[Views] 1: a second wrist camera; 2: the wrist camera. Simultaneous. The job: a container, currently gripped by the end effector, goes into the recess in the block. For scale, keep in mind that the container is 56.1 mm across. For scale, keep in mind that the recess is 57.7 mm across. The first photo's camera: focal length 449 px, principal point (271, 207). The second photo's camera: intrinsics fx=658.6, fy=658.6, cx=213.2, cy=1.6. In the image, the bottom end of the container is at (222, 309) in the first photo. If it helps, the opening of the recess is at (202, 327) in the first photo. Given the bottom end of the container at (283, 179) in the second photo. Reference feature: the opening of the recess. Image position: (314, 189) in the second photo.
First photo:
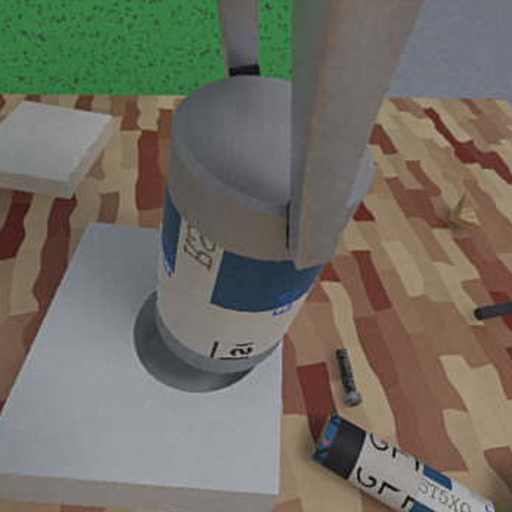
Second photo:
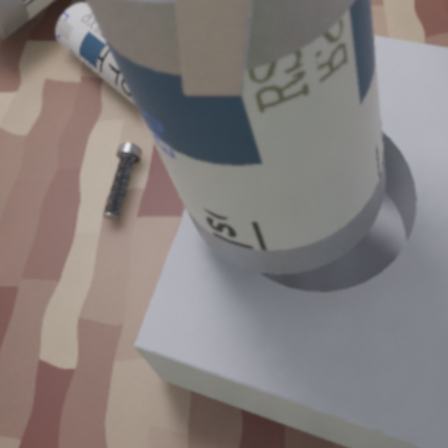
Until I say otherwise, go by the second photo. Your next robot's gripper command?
Tilt the container's rear end 4.8° right and 5.6° closer to the camera, pivoting on its lower end. Move the container 8.4 mm right and 1.0 mm farther from the camera. Then slide it straight in.
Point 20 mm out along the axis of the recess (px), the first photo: (203, 301)
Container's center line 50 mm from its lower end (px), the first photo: (244, 240)
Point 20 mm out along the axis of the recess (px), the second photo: (312, 156)
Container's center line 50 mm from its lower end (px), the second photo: (251, 63)
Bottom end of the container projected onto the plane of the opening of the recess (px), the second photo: (285, 194)
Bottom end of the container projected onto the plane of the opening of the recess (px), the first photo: (221, 321)
